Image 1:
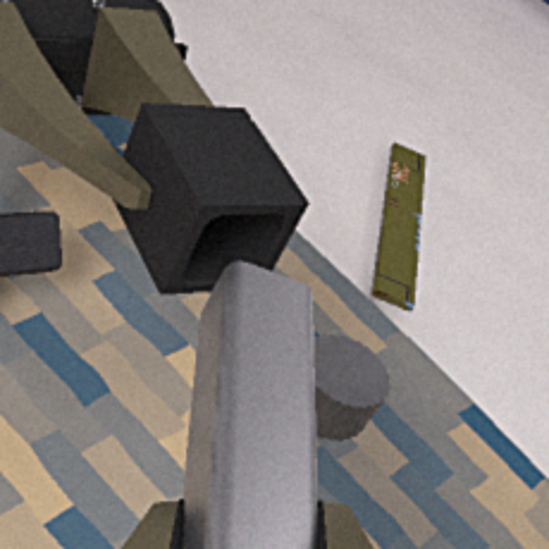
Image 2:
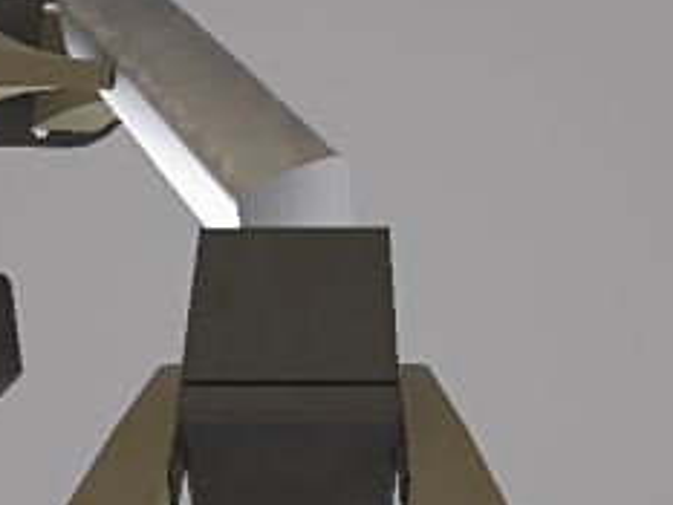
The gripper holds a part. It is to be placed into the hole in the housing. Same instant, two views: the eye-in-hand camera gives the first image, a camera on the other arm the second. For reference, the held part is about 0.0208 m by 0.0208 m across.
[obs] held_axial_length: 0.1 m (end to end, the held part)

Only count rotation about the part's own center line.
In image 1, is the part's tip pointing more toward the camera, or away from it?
Away

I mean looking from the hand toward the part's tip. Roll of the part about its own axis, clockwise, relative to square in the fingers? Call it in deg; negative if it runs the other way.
25

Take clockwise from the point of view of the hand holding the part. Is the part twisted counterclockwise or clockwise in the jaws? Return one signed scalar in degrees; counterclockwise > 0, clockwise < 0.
-25
